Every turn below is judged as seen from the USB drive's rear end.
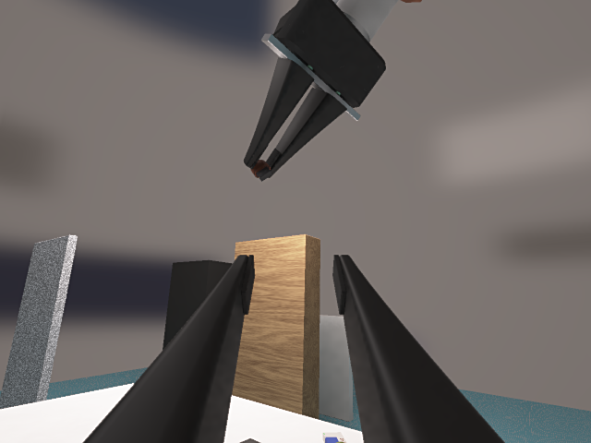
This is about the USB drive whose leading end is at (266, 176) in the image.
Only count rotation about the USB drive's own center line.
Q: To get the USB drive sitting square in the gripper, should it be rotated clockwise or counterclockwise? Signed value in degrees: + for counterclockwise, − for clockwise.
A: -25.5
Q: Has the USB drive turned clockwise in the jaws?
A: no
